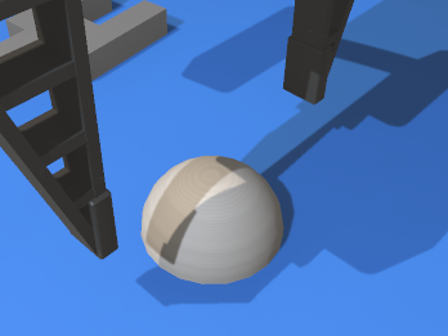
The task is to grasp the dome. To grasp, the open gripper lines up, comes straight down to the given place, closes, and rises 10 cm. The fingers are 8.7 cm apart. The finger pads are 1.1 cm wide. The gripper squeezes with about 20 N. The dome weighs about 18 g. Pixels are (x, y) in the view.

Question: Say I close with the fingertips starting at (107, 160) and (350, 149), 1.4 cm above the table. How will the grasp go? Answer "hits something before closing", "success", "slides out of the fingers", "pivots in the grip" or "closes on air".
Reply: slides out of the fingers
